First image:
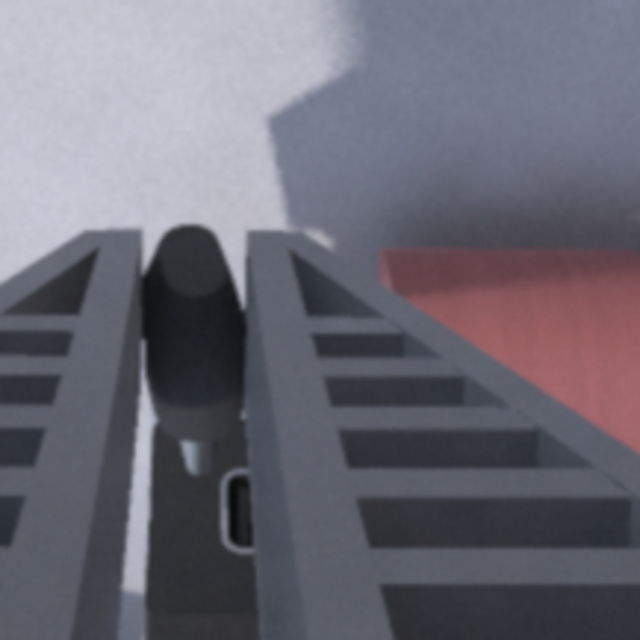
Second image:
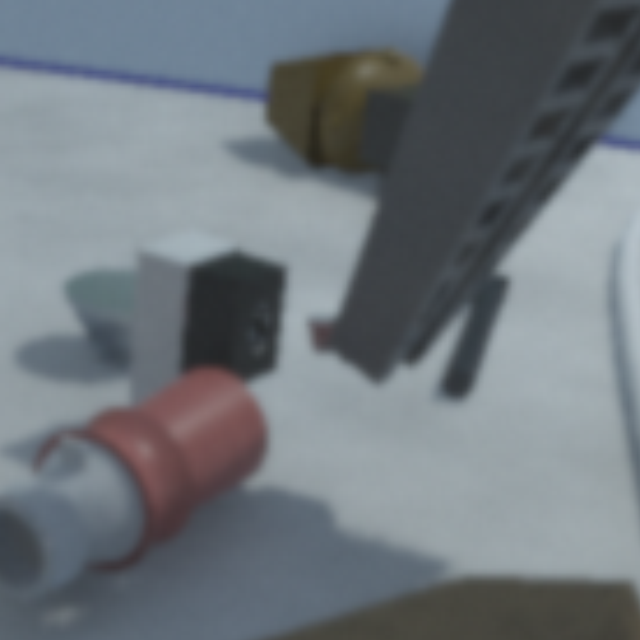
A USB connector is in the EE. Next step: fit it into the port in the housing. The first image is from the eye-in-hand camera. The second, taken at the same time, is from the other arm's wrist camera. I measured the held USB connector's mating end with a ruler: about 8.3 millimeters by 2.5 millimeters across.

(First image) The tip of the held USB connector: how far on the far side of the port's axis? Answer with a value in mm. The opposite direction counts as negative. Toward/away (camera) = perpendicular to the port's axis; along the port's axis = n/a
0
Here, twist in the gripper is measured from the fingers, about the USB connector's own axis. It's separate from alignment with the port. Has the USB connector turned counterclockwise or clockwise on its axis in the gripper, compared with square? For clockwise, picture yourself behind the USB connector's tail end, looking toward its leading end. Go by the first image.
Counterclockwise
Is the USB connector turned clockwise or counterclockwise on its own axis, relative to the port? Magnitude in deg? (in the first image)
14° counterclockwise
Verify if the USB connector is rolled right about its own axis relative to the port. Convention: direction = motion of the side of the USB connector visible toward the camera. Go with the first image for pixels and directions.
Yes
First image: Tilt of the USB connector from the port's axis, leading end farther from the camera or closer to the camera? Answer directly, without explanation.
Farther
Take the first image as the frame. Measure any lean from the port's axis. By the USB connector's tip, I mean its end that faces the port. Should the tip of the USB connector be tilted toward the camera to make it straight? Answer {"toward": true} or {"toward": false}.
{"toward": true}
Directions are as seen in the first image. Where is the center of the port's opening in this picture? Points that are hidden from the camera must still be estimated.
[244, 510]
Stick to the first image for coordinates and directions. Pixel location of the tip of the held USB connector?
[194, 434]
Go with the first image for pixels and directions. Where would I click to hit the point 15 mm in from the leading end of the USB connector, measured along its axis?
[193, 331]
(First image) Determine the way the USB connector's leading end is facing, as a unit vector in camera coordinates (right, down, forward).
[-0.02, 0.70, 0.71]
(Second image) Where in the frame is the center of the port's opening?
[259, 328]
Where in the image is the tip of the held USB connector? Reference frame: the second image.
[311, 334]
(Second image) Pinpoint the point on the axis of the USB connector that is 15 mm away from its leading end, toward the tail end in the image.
[378, 337]
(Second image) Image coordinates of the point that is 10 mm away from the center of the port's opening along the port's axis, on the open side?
[301, 342]
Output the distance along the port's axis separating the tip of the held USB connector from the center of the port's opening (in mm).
9
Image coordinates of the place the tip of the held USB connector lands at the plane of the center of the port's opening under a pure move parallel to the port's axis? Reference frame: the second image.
[272, 321]
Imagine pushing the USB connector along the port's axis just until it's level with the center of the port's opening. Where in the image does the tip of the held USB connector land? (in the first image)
[193, 512]
